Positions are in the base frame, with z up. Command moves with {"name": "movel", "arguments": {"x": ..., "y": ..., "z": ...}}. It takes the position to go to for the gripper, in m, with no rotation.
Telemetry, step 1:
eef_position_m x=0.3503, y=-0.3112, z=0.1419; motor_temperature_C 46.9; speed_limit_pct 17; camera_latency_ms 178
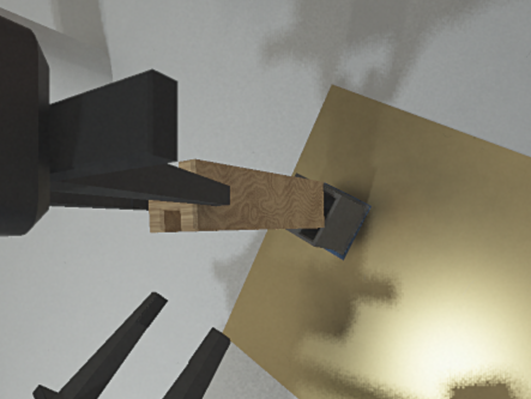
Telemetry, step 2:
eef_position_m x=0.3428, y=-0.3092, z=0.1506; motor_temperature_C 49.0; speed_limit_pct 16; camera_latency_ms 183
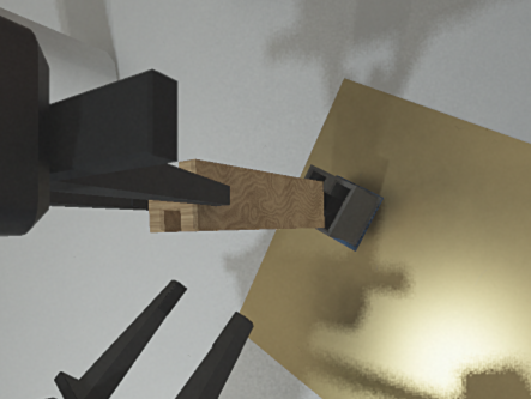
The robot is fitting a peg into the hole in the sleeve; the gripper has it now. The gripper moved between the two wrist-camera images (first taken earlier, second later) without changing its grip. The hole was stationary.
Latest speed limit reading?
16%
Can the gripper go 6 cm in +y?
{"name": "movel", "arguments": {"x": 0.3428, "y": -0.2492, "z": 0.1506}}
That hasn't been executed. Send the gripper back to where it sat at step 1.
{"name": "movel", "arguments": {"x": 0.3503, "y": -0.3112, "z": 0.1419}}
